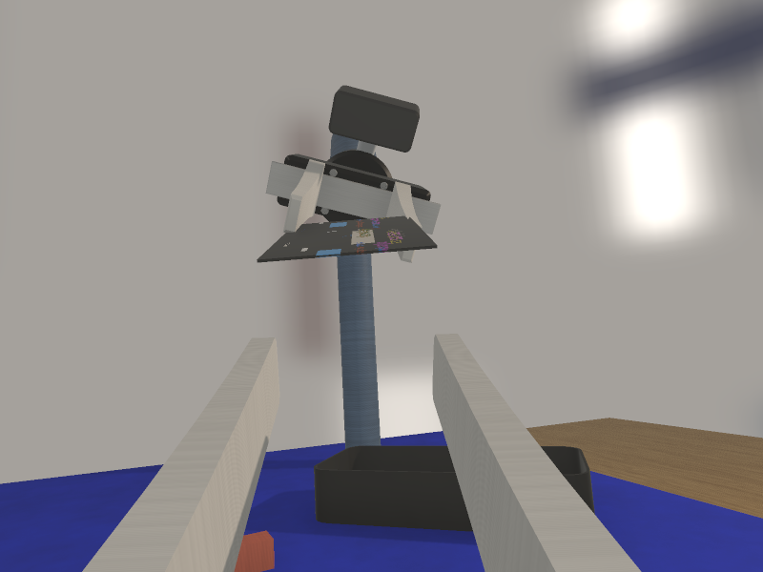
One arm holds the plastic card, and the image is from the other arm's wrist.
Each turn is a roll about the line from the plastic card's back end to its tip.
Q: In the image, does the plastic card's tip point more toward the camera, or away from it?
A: Toward

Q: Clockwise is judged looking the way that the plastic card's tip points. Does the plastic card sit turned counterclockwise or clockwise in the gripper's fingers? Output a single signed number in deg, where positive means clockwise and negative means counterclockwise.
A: 19

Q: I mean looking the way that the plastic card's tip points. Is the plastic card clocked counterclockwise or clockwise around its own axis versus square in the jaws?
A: Clockwise
